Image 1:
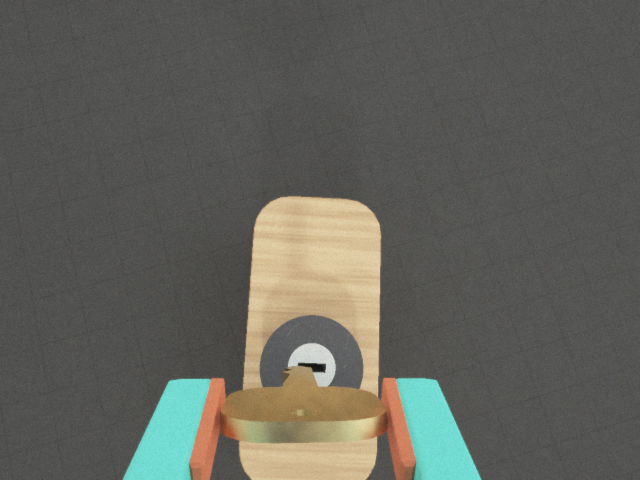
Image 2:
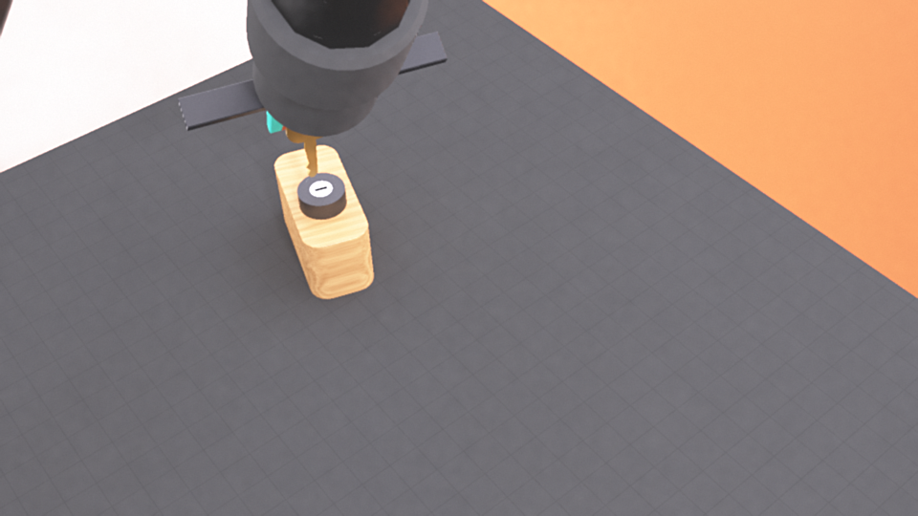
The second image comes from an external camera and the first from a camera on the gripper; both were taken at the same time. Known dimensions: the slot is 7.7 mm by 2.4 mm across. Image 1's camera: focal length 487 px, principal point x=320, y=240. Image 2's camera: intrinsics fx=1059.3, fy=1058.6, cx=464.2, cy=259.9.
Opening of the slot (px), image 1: x=311, y=367
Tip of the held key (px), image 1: x=296, y=369
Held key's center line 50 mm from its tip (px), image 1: x=305, y=421
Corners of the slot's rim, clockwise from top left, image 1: x=297, y=362, x=325, y=363, x=325, y=372, x=297, y=371
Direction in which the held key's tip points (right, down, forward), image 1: [-0.08, 0.11, 0.99]
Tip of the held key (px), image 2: x=312, y=176
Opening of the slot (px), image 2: x=321, y=188
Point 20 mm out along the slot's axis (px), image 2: x=317, y=163
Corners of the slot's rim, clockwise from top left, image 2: x=314, y=189, x=326, y=185, x=327, y=188, x=315, y=191
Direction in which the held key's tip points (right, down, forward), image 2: [-0.06, 0.63, 0.77]
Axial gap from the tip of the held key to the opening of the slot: 11.7 mm
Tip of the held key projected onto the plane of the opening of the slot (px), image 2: x=314, y=190
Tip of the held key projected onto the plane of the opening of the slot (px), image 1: x=296, y=366
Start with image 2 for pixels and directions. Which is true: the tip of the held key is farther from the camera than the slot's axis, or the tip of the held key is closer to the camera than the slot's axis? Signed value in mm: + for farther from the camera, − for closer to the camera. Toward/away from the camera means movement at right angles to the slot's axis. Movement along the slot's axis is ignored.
-0.6
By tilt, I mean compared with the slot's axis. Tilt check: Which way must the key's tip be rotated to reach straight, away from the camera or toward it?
The tip must be rotated 4° toward the camera.
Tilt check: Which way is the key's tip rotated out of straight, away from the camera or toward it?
The tip is rotated 4° away from the camera.
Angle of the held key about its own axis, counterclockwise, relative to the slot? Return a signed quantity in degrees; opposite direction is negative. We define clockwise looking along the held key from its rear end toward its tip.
2
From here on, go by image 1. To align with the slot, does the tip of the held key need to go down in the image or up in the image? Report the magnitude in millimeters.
Down, 0.2 mm
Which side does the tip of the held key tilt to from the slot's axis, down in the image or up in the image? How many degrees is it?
Up, 5 deg
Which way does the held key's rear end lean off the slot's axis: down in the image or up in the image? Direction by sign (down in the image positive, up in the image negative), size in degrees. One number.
5
